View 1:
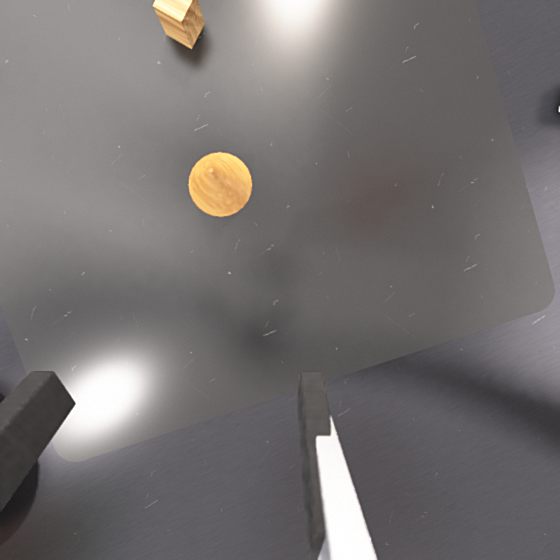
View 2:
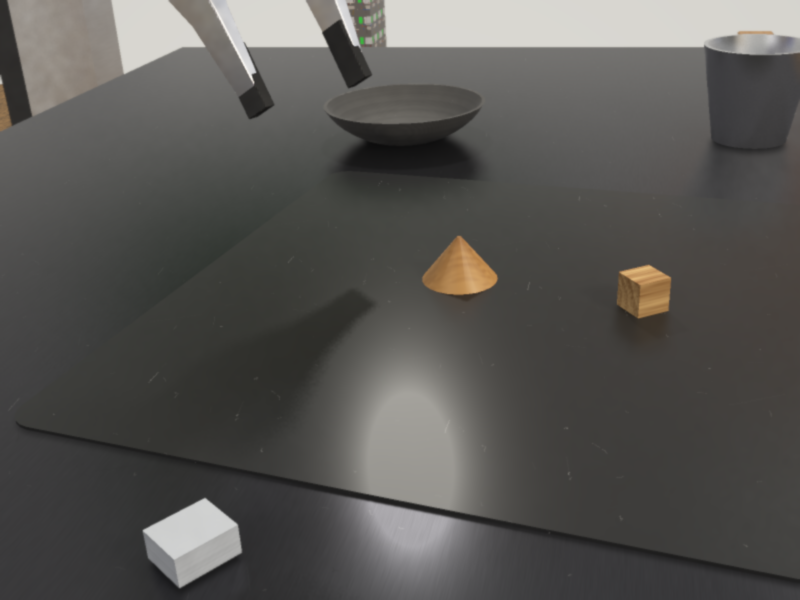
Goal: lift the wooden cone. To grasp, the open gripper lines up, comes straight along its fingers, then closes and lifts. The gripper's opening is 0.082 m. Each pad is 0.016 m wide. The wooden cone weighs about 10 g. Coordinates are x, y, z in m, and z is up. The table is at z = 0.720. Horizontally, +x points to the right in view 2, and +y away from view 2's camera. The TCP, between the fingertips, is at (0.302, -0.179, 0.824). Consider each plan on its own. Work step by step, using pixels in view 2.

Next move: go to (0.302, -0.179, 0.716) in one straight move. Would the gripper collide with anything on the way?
Path of the gripper's tip: (313, 96) to (326, 253)
Height above the table: 0.104 m to -0.004 m
After 0.099 m, a finger hits the table at (363, 224).
Answer: Yes.

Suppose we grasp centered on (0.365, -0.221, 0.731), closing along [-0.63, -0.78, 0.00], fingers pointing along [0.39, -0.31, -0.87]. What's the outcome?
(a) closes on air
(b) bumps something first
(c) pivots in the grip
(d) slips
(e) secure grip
Open fingertips: (377, 275) and (457, 233)
Their height above the table: 0.011 m
Way in: clear.
Between the pads: nothing. They close 0.009 m short of it.
Answer: a
